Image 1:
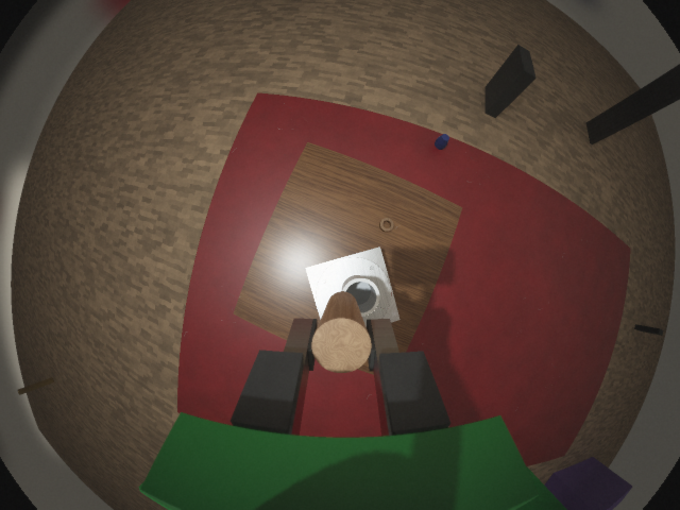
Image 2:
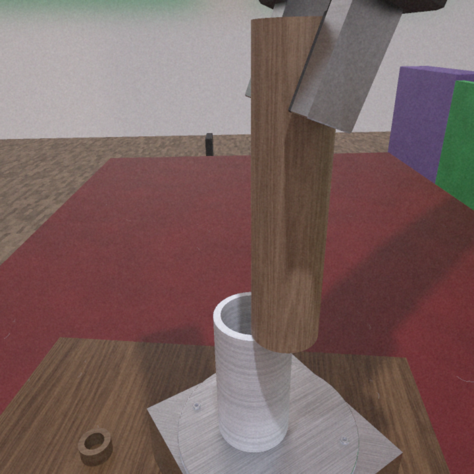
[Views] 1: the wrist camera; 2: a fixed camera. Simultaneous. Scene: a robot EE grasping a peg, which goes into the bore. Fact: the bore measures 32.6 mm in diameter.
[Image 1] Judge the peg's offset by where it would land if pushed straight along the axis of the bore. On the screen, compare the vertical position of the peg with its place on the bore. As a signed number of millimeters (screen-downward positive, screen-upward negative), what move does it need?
-8.5 mm
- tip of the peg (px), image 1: (342, 306)
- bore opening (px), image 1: (360, 297)
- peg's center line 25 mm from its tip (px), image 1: (342, 310)
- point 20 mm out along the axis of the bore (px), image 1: (362, 300)
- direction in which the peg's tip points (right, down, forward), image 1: [0.01, 0.04, 1.00]
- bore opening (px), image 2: (253, 313)
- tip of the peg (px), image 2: (284, 330)
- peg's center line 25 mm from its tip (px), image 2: (286, 283)
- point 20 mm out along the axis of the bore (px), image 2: (253, 278)
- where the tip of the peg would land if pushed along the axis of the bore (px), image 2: (284, 333)
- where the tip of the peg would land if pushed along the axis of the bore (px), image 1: (342, 305)
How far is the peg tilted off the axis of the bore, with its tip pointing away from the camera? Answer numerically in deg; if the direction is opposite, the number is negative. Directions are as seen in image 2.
0
